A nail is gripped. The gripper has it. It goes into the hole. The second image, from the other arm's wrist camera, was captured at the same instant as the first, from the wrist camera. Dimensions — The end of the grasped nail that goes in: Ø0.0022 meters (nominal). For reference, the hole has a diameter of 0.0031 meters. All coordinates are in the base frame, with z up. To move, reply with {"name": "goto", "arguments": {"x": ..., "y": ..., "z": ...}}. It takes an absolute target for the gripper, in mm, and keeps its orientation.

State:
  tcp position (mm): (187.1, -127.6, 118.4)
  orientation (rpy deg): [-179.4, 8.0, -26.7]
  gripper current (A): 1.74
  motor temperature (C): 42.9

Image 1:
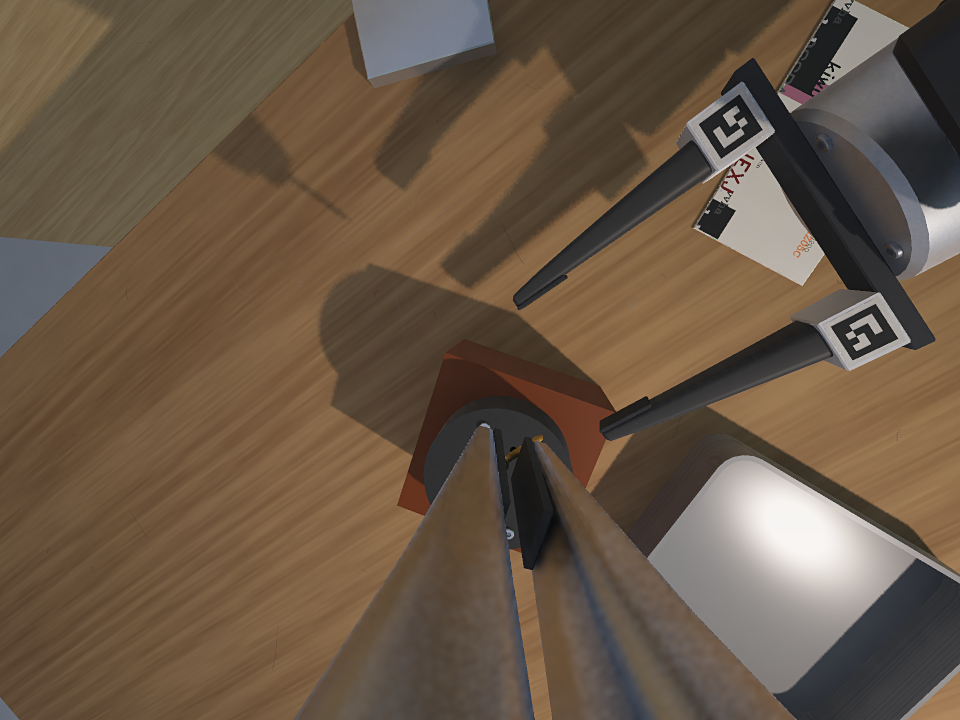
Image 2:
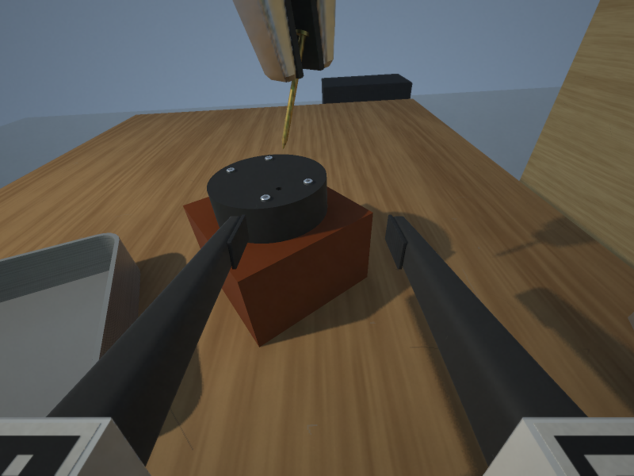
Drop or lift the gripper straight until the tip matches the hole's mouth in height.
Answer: {"name": "goto", "arguments": {"x": 187.1, "y": -127.6, "z": 92.5}}
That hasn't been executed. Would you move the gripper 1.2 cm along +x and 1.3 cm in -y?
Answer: {"name": "goto", "arguments": {"x": 199.1, "y": -140.6, "z": 118.4}}
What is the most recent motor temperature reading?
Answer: 42.9 C
